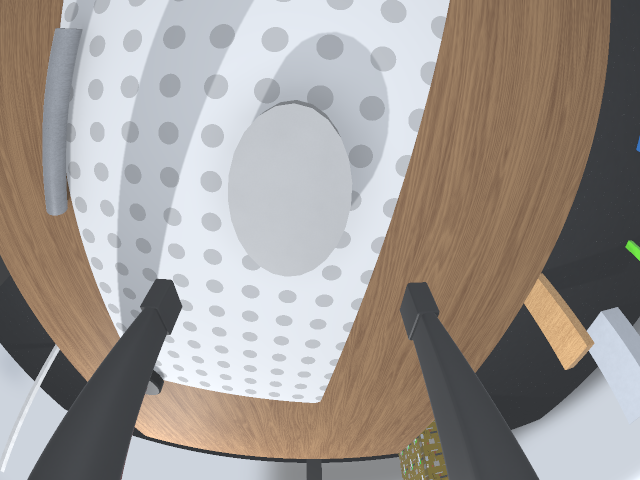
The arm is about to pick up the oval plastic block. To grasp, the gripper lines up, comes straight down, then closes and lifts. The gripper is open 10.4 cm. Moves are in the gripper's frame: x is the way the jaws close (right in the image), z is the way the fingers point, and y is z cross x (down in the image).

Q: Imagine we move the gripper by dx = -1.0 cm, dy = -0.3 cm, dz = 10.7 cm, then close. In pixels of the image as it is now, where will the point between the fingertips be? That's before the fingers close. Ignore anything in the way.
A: (284, 192)

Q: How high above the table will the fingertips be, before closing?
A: 0.9 cm

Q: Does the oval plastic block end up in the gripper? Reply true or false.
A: true
